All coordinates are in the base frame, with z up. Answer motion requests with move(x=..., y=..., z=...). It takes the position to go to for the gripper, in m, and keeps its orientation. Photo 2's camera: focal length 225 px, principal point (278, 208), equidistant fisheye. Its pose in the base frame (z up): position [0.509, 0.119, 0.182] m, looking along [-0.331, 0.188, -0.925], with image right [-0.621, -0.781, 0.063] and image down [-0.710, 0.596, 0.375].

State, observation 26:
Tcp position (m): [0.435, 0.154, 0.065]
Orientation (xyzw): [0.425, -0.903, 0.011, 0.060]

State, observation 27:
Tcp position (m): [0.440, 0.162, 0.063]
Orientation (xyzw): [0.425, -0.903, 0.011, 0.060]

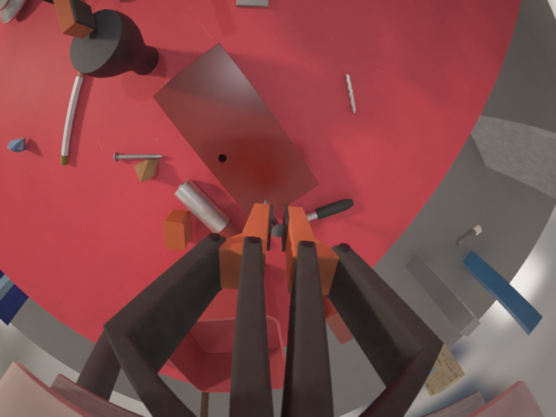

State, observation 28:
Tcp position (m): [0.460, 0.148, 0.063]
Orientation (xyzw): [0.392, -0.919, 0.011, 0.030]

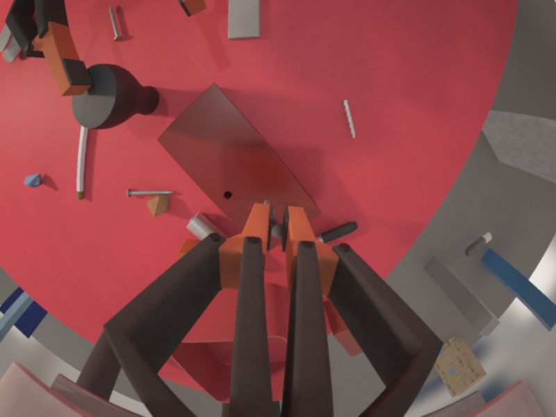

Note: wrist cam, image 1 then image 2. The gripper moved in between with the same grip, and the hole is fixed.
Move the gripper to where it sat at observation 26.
move(x=0.435, y=0.154, z=0.065)

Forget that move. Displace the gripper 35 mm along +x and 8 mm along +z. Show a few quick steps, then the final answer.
Now at [0.460, 0.148, 0.063]
Move by [0.035, 0.000, 0.008]
x: 0.460 + 0.035 = 0.495
y: 0.148 + 0.000 = 0.148
z: 0.063 + 0.008 = 0.071
=> move(x=0.495, y=0.148, z=0.071)
